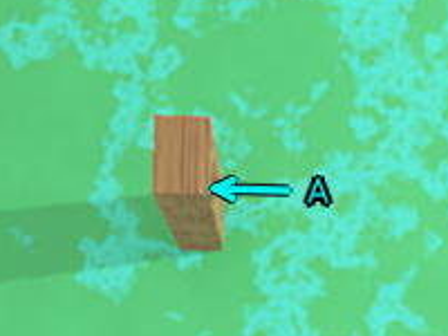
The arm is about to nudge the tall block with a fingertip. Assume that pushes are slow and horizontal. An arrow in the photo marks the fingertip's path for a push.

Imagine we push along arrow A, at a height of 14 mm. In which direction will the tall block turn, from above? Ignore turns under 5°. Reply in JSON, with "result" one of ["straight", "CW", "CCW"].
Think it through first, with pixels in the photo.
The push goes from (287, 190) to (215, 188).
In the photo, it goes mostly left.
The center of mass is at (193, 192). Projected to the push's height, it's at (200, 215).
The push's line passes above the center of mass.
Pushing left, above the center of mass, turns it counterclockwise.
Answer: {"result": "CCW"}
